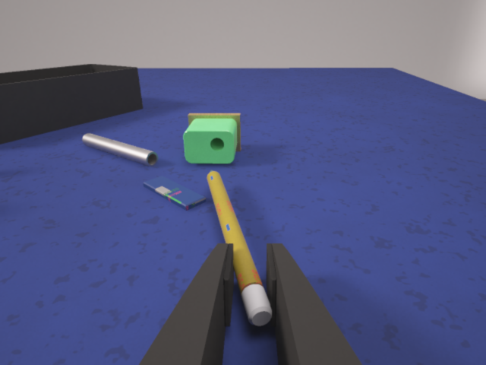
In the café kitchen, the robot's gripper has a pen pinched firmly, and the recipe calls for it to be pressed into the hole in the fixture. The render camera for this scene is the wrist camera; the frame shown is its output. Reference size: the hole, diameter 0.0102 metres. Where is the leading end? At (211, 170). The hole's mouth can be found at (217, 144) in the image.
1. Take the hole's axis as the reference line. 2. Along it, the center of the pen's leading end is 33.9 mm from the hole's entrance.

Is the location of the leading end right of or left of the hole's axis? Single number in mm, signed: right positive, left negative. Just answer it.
2.0
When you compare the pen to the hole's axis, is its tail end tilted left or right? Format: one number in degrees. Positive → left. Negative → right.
-14
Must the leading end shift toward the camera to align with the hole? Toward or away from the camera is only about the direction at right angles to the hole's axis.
yes
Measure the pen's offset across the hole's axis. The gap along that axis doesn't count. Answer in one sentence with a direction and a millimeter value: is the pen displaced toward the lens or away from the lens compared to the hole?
It is displaced 5.9 mm away from the lens.
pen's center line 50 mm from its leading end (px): (224, 208)
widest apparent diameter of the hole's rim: 14 px
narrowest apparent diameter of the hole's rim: 13 px
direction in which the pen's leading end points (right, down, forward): [-0.22, -0.42, 0.88]
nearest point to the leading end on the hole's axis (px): (211, 161)
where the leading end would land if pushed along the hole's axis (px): (217, 152)
